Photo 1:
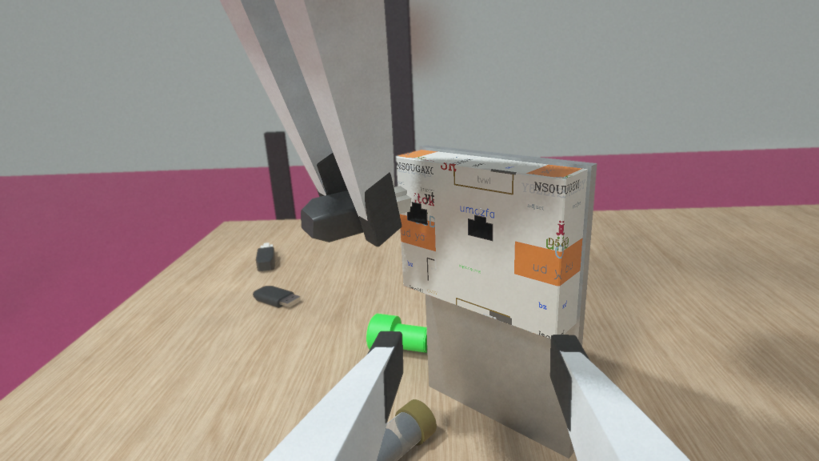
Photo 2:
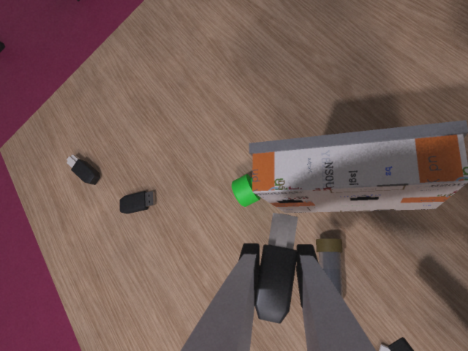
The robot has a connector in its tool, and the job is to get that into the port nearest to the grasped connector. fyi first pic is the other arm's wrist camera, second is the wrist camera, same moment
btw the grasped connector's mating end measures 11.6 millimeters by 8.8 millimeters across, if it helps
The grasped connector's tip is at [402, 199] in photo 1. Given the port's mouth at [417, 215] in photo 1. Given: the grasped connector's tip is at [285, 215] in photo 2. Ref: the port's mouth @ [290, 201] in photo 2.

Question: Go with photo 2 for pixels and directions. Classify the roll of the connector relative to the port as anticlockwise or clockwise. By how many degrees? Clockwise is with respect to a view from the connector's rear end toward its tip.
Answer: 14° clockwise
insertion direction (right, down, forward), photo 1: [0.67, -0.28, 0.69]
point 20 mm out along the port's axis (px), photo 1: [386, 226]
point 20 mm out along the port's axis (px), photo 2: [290, 241]
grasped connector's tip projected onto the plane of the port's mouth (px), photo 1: [415, 194]
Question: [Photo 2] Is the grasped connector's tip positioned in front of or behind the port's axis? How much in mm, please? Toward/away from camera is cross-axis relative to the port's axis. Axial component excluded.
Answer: 9.2 mm in front
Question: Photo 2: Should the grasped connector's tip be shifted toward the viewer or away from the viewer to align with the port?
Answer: away
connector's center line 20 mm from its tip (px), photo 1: [365, 208]
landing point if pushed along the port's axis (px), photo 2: [285, 198]
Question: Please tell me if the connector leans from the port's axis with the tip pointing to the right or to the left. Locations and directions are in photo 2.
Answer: right
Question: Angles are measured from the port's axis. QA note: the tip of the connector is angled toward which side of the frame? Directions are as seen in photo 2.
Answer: Right
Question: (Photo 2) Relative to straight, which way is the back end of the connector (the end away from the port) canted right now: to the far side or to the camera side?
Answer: Far side
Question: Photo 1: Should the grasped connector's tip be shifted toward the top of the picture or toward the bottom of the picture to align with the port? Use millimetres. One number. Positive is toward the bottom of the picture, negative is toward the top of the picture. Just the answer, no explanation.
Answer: +8.9
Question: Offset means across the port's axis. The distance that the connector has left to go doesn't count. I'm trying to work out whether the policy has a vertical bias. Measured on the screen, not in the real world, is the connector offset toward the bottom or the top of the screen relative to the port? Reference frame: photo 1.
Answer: Top
